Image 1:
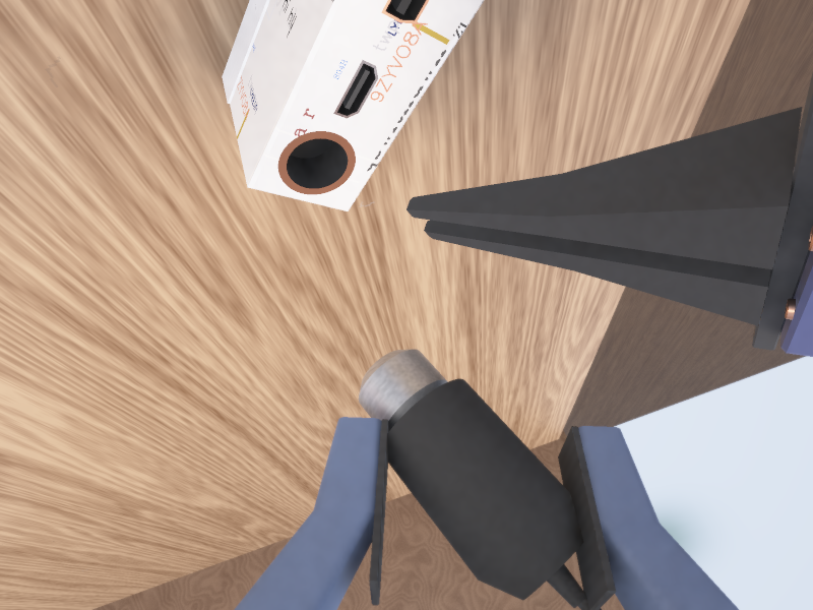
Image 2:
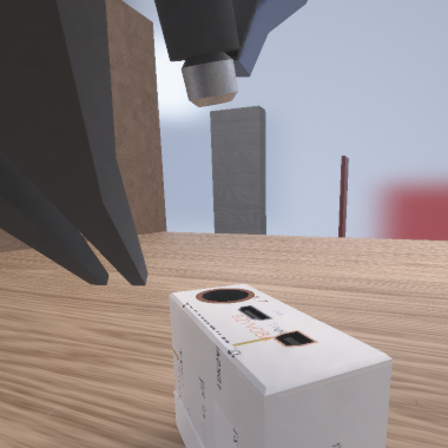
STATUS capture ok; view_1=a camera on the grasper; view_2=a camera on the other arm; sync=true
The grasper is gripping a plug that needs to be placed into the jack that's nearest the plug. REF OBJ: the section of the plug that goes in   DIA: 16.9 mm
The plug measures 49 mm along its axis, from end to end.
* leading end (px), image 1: (384, 369)
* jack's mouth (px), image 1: (317, 164)
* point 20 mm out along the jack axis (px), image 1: (334, 214)
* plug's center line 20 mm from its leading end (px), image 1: (444, 440)
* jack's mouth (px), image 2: (225, 295)
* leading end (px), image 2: (215, 103)
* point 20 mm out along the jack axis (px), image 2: (223, 241)
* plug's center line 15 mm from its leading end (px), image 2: (204, 51)
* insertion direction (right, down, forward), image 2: [0.00, 0.98, 0.21]
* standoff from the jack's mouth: 66 mm
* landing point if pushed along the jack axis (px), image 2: (221, 294)
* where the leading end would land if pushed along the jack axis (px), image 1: (318, 169)
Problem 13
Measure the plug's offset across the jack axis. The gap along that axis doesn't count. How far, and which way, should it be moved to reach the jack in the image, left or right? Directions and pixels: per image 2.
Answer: 1 mm right
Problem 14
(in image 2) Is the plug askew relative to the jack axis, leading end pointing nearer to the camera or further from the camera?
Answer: further
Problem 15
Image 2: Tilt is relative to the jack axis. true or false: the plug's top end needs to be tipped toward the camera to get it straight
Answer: false
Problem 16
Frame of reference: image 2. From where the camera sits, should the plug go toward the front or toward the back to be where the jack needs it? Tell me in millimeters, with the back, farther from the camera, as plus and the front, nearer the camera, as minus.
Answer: -1 mm
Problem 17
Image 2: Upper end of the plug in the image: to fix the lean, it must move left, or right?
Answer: right
